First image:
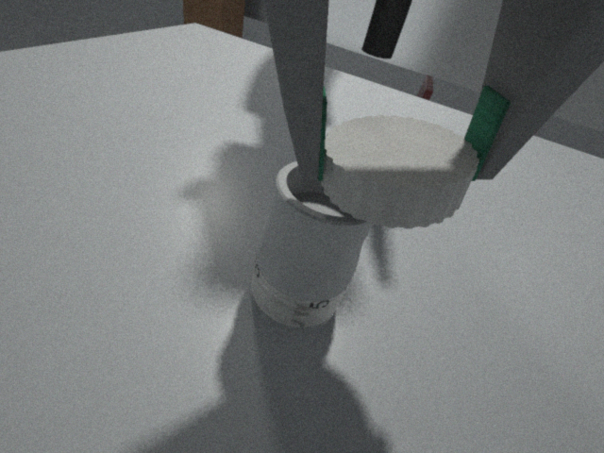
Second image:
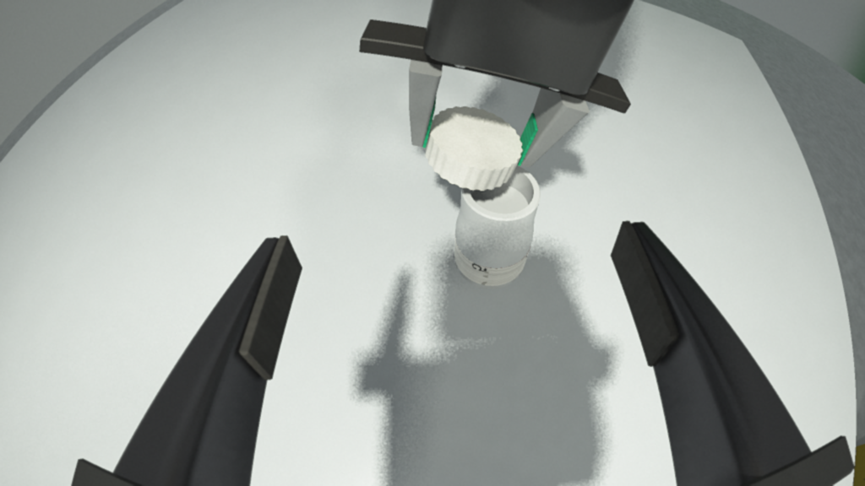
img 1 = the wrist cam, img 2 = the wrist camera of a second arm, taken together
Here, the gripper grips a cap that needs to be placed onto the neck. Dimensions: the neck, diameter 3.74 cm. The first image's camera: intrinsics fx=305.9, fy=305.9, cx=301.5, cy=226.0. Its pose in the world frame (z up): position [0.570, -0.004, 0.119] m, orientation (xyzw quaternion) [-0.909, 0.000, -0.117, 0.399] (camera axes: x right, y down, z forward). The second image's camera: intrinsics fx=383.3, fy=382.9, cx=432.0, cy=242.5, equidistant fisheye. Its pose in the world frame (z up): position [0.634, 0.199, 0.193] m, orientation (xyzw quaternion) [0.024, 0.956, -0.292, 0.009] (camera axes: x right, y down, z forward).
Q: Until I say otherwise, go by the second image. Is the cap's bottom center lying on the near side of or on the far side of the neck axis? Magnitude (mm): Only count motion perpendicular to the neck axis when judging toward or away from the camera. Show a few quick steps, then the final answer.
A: The second image: bottom at (469, 155), neck at (501, 188)
The first image: bottom at (389, 183), neck at (329, 187)
Let g be the gap along the axis, d the offset away from the second image's camera, and s the offset to the right in the second image
s ≈ -16.1 mm
In the second image it looks 12.2 mm out along the axis: 0.68 g + 0.73 d + 0.05 s = 12.2
In the first image it looks 6.9 mm out along the axis: 0.84 g - 0.53 d - 0.07 s = 6.9
Solving: g = 11.4 mm, d = 7.2 mm
Answer: far side, 7.2 mm
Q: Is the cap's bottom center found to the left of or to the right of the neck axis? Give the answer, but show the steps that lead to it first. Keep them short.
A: Bottom at (469, 155), neck at (501, 188)
Gap along the axis ≈ 11.3 mm
Pushed straight on, it lands at (468, 173)
Its miss has a component of 34.1 px left
Scale that way ≈ 2.12 px/mm
Offset = 34.1 / 2.12 = 16.1 mm
Answer: left
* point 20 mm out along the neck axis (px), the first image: (347, 134)
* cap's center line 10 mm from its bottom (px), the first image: (395, 153)
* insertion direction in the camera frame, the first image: [-0.21, 0.73, 0.65]
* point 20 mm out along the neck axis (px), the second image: (506, 156)
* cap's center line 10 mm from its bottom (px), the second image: (475, 139)
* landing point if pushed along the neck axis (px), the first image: (375, 211)
